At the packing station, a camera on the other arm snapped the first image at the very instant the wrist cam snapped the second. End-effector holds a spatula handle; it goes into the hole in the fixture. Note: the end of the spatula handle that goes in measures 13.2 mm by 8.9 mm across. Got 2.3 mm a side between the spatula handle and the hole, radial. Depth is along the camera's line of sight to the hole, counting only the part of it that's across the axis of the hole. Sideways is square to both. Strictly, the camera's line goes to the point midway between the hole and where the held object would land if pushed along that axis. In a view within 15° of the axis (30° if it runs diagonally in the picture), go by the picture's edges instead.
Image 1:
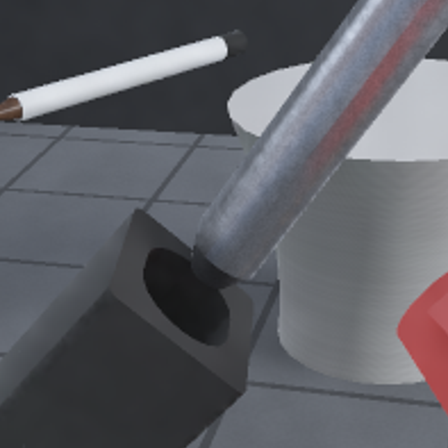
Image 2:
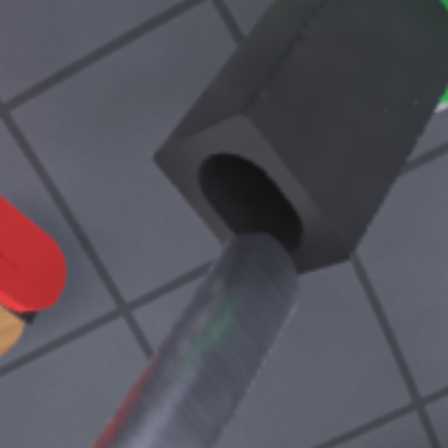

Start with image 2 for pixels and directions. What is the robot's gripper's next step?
Tilt the spatula handle's rear end 7° farther from the camera, pivoting on its leading end. Shift the spatula handle 6.4 mm left and 4.8 mm closer to the camera. Then slide it straight in.
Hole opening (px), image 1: (187, 295)
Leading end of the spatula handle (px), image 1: (209, 270)
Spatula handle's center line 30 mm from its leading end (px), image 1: (350, 81)
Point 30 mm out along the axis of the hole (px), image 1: (360, 118)
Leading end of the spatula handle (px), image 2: (272, 256)
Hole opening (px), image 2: (250, 205)
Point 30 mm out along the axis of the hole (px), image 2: (145, 353)
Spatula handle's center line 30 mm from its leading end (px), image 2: (185, 398)
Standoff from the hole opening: 1.1 mm
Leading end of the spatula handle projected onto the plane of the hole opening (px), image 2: (275, 251)
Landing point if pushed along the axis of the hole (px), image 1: (203, 276)
